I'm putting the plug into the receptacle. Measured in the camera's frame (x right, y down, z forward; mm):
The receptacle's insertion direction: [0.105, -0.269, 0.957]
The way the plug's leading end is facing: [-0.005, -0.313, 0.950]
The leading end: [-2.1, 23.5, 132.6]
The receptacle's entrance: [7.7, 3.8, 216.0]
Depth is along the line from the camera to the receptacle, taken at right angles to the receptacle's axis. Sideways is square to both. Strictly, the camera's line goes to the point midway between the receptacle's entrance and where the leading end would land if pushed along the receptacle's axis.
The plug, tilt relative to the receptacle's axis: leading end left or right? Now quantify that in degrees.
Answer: left, 7 deg
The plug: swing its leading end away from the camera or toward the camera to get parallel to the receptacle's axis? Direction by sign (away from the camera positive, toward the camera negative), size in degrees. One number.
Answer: 1
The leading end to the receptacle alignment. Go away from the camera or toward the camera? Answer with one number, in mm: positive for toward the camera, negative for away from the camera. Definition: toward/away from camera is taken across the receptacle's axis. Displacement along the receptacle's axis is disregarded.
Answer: -3
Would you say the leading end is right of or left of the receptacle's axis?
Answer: left
